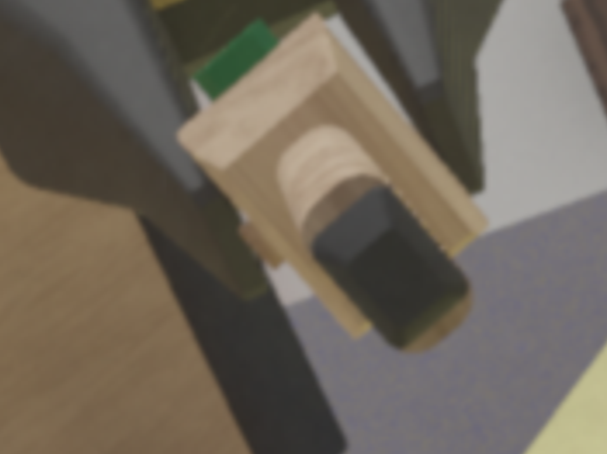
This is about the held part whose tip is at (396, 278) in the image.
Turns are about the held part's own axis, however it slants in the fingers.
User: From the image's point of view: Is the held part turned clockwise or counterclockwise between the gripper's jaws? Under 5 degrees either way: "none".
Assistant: counterclockwise
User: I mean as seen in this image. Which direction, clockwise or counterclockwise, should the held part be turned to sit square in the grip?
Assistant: clockwise
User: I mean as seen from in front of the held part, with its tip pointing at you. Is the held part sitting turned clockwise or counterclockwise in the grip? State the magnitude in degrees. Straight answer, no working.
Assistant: 16 degrees counterclockwise
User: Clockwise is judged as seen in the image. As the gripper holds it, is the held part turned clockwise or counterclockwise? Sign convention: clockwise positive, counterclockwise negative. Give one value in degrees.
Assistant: -16
